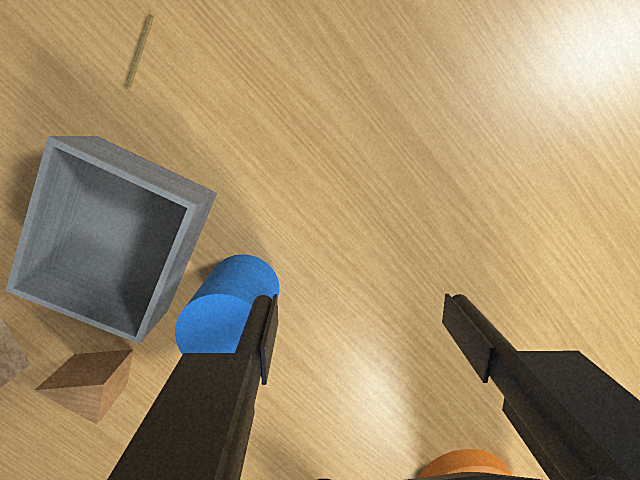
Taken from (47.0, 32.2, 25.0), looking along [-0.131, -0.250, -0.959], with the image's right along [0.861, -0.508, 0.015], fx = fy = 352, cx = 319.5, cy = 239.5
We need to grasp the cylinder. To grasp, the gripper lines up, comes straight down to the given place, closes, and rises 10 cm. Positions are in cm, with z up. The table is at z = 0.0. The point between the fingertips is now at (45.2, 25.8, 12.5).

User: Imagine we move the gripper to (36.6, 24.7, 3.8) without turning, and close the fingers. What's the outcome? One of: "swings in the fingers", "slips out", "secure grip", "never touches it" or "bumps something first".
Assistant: secure grip
